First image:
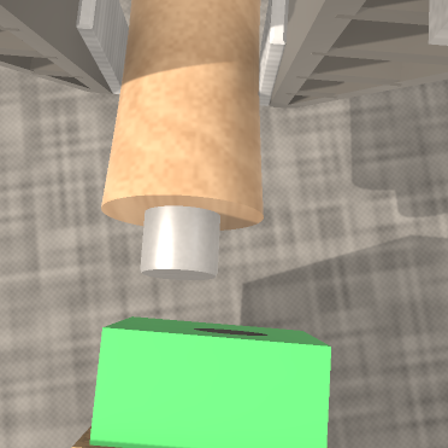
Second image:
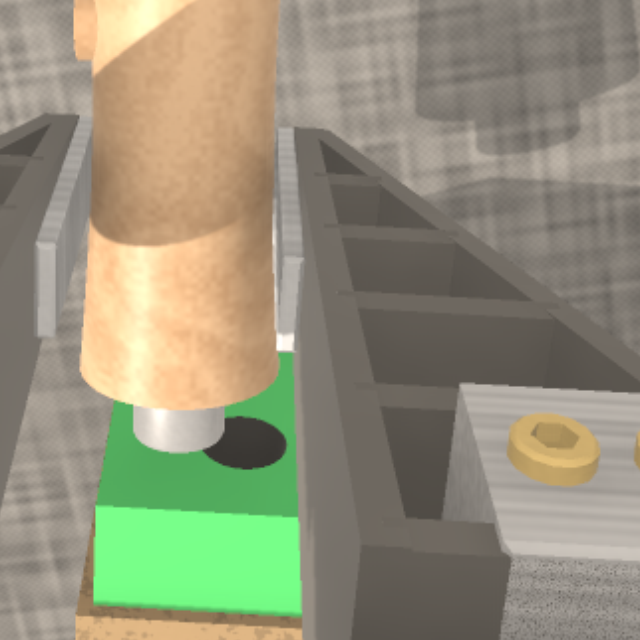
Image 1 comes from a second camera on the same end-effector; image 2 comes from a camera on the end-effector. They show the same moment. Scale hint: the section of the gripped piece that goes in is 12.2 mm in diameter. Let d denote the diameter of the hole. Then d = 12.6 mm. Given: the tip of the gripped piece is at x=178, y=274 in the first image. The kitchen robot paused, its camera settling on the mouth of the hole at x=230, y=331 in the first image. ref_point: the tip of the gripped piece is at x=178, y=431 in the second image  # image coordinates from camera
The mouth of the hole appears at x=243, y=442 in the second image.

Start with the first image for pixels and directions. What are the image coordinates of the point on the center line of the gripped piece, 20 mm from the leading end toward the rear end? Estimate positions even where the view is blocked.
x=186, y=152
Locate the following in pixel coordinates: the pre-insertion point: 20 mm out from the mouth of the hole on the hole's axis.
x=239, y=211
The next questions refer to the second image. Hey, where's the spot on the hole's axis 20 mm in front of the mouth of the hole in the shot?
x=251, y=319
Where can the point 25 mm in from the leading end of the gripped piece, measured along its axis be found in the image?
x=181, y=253
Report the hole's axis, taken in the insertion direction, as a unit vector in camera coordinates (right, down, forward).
[-0.05, 0.94, 0.33]
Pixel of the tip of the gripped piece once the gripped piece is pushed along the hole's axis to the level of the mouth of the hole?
x=175, y=484
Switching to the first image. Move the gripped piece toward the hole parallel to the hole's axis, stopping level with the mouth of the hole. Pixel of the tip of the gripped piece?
x=173, y=331
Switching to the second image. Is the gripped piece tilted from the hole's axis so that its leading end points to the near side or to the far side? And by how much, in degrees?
Near side, 7°
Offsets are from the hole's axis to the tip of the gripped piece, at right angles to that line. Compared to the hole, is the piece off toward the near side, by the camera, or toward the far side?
Toward the near side, 10.6 mm.
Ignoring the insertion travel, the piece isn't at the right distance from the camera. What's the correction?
Move it farther from the camera.
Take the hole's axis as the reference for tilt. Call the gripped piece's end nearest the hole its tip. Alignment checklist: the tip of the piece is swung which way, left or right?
right
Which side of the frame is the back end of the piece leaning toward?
Left
